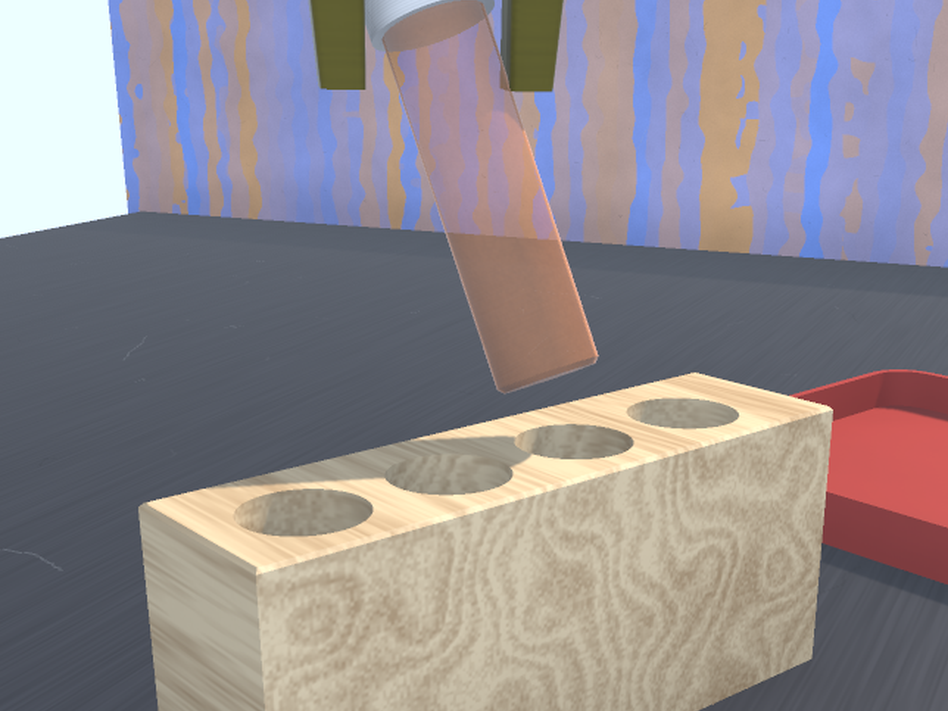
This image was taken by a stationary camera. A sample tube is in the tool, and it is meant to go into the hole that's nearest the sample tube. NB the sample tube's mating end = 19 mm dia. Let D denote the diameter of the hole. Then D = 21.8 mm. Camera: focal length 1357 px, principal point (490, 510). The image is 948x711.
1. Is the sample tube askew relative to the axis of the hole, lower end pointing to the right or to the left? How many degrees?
19° right
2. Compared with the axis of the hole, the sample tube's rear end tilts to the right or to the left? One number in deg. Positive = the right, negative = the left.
-19
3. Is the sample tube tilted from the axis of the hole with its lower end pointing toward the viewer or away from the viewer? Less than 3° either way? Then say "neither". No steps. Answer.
Toward
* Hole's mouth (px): (573, 441)
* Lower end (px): (549, 378)
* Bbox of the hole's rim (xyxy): [514, 424, 633, 459]
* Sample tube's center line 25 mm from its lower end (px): (505, 244)
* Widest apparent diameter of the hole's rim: 119 px
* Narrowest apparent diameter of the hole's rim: 35 px
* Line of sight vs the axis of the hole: 73°
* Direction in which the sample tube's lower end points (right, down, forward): [0.31, 0.95, 0.05]
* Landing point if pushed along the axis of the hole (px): (548, 442)
